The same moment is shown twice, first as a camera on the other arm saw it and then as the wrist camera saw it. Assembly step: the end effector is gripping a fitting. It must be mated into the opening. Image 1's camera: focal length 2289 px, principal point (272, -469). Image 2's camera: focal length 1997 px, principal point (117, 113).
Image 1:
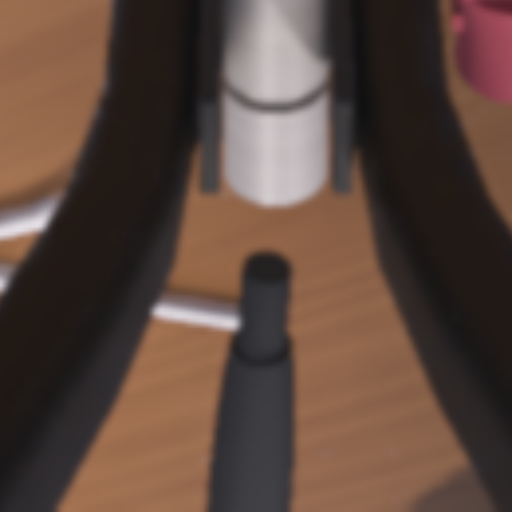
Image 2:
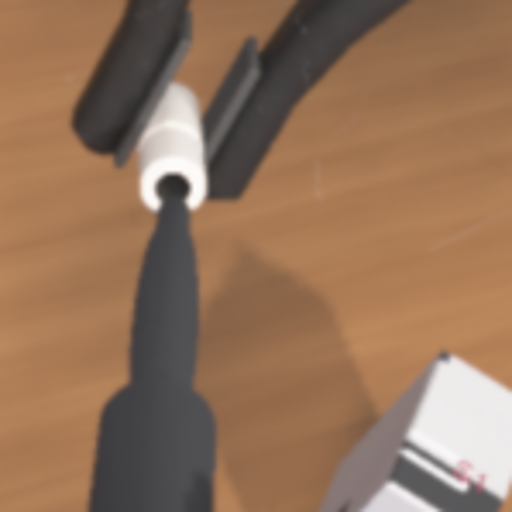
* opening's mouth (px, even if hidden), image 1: (275, 174)
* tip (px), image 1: (267, 267)
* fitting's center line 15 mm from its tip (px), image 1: (256, 404)
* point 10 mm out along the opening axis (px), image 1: (275, 270)
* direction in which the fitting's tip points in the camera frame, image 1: [0.06, -0.91, -0.41]
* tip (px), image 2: (173, 211)
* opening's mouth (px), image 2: (172, 188)
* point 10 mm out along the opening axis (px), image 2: (174, 227)
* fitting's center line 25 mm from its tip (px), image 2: (165, 316)
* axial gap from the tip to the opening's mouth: 8.5 mm
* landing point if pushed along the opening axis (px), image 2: (172, 178)
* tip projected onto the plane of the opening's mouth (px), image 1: (267, 184)

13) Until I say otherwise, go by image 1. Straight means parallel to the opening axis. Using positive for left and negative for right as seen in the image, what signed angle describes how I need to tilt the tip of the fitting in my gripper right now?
4°

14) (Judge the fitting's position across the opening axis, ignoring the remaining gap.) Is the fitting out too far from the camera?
No

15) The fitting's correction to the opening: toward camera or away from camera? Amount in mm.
Away from camera, 1.3 mm.

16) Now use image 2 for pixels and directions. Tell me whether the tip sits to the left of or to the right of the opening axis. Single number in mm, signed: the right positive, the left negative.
0.0
